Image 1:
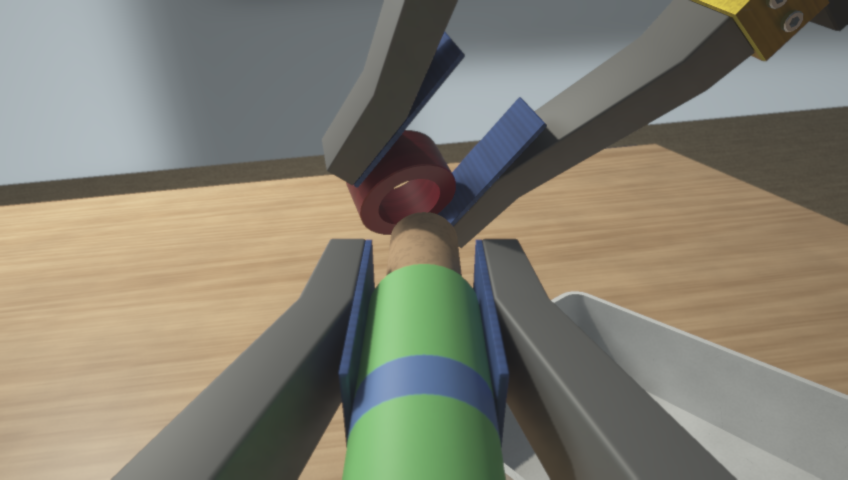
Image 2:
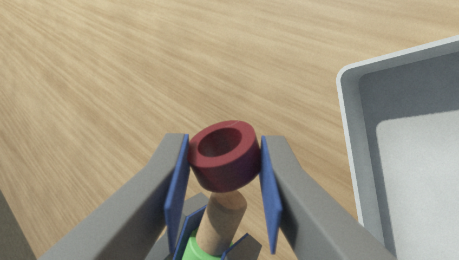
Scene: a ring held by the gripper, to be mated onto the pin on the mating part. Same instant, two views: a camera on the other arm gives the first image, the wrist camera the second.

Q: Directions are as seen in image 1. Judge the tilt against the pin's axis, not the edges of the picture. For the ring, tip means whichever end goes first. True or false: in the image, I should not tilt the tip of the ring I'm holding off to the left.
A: False

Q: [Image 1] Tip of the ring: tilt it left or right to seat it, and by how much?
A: Left by 23°

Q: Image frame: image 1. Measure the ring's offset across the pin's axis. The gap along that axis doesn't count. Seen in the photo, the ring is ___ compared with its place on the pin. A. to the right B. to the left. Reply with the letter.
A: B

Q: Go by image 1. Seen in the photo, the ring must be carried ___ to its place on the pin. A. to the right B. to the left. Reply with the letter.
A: A

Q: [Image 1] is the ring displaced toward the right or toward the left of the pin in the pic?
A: toward the left

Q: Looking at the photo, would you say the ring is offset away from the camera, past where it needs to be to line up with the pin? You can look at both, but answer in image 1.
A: No

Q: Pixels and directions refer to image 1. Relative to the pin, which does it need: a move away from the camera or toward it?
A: away

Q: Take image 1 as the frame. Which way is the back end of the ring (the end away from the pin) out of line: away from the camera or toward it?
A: Toward it

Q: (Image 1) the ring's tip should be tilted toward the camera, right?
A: yes

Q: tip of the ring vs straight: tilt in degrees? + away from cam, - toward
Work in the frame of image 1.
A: +27°
